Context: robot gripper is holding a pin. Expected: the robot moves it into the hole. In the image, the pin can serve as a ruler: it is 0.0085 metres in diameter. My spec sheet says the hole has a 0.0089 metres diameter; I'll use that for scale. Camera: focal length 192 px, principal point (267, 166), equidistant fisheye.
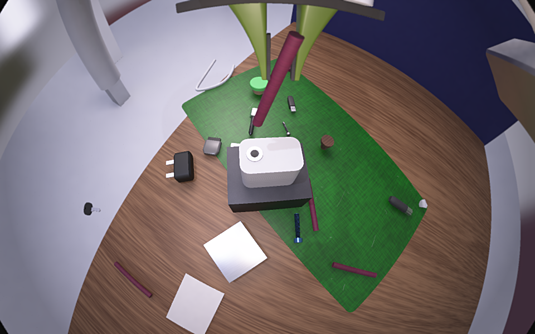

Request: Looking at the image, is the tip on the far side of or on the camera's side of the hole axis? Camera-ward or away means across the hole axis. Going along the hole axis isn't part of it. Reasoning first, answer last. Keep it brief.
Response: Tip at (257, 122), hole at (254, 153)
Gap along the axis ≈ 45.7 mm
Pushed straight in, it lands at (256, 149)
Its miss has a component of 3.8 px away from the camera
Scale that way ≈ 0.88 px/mm
Offset = 3.8 / 0.88 = 4.3 mm
So: Far side
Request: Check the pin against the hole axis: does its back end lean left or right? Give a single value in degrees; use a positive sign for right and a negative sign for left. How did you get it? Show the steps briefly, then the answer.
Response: Tip at (257, 122)
50 mm back along its center line: (277, 76)
If it were straight, that would be at (259, 73)
The difference has a component of 18.3 px right
At about 1.68 px/mm, that's 18.3 / 1.68 = 10.9 mm
Its back end leans asin(10.9 / 50) = 13° that way, so its tip points left
So: 13
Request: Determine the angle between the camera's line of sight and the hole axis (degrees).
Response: 27
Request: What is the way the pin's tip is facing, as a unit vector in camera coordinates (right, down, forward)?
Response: [-0.28, 0.38, 0.88]
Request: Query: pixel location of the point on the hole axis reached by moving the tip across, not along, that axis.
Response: (255, 127)
